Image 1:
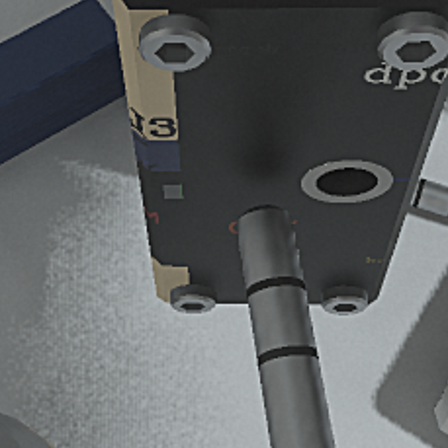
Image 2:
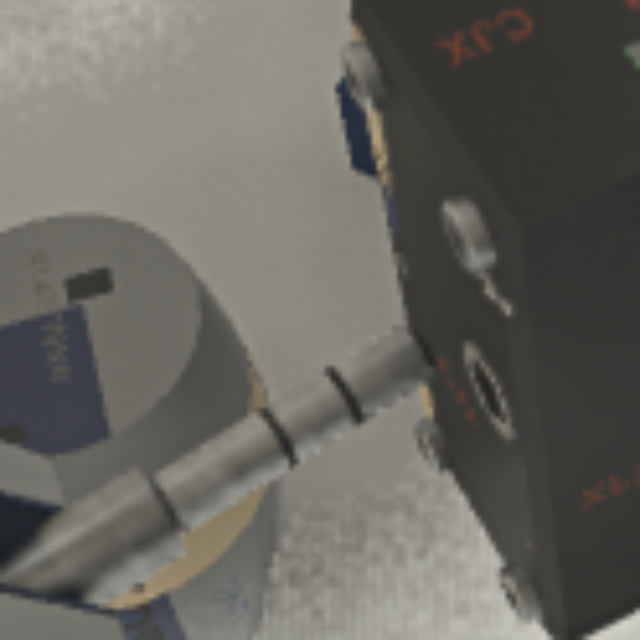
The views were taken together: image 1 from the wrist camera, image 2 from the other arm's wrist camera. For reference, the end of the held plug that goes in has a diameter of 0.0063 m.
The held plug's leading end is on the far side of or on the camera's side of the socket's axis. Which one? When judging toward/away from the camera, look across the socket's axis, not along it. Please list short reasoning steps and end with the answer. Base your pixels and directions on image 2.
Image 2: tip at (422, 347), socket at (488, 391)
Image 1: tip at (262, 213), socket at (346, 182)
Let g be the gap along the axis, d the offset away from image 2's camera, and s the offset downward in image 2
s ≈ -6.5 mm
In image 2 it looks 4.1 mm out along the axis: 0.98 g + 0.19 d = 4.1
In image 1 it looks -9.7 mm across the axis (right is positive): -0.66 d + 0.75 s = -9.7
Solving: g = 2.8 mm, d = 7.3 mm
Answer: far side
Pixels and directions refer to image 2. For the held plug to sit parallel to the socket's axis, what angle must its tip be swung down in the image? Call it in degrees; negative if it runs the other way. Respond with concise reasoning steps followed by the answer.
Tip at (422, 347)
30 mm back along its center line: (159, 510)
If it were straight, that would be at (142, 479)
The difference has a component of 36.0 px down in the image
At about 10.59 px/mm, that's 36.0 / 10.59 = 3.4 mm
Its back end leans asin(3.4 / 30) = 7° that way, so its tip points up in the image
Answer: 7
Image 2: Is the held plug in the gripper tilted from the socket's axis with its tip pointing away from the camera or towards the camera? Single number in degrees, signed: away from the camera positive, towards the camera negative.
3
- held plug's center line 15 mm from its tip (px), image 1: (284, 341)
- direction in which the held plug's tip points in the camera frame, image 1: [-0.10, -0.83, 0.55]
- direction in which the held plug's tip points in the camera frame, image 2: [0.82, -0.47, 0.31]
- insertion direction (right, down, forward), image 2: [0.89, -0.39, 0.24]
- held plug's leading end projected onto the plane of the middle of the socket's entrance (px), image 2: (447, 336)
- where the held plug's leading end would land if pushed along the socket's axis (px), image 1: (261, 192)
